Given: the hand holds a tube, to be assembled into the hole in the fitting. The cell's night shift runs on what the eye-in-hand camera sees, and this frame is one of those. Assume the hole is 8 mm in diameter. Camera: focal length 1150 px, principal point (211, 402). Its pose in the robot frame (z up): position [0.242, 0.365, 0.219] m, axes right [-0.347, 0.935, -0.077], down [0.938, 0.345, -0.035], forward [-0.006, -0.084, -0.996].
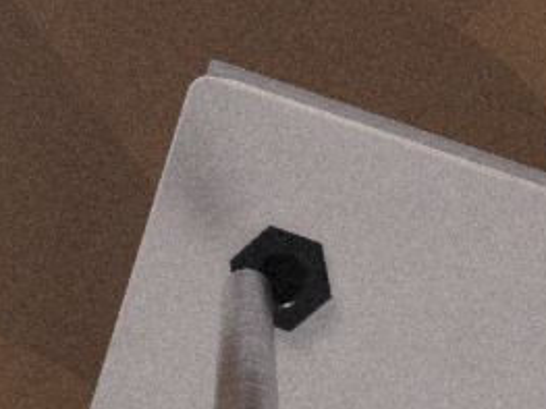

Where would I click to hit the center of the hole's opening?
(279, 280)
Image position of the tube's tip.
(246, 293)
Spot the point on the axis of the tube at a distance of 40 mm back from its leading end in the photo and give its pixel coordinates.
(246, 397)
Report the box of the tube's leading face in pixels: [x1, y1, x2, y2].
[221, 269, 271, 317]
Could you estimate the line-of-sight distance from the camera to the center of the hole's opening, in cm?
18.0 cm
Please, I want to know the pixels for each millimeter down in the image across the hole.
6.4
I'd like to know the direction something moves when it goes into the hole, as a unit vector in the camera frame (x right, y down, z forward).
[0.17, -0.24, 0.95]
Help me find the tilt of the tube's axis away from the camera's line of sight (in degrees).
17°
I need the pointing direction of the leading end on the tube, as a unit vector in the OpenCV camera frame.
[0.03, -0.38, 0.92]
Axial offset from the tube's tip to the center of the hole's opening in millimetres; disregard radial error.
Unclear from nearly end-on: probably 0 to 17 mm. A look from the side would settle it.
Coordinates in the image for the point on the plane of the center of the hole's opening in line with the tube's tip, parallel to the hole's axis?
(257, 281)
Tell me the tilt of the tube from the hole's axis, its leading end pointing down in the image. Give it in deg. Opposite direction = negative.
-8
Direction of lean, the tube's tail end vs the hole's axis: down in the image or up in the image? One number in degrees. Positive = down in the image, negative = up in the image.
8
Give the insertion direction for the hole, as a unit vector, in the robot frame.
[-0.29, 0.00, -0.96]
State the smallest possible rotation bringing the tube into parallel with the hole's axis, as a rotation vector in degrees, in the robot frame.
[10, -5, -3]
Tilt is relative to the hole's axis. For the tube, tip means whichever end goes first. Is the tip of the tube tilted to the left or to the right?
The tip is tilted to the left.
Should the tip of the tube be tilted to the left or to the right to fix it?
The tip should be tilted to the right.
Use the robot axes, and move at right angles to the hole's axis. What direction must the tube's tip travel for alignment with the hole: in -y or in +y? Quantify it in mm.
+y, 3.1 mm
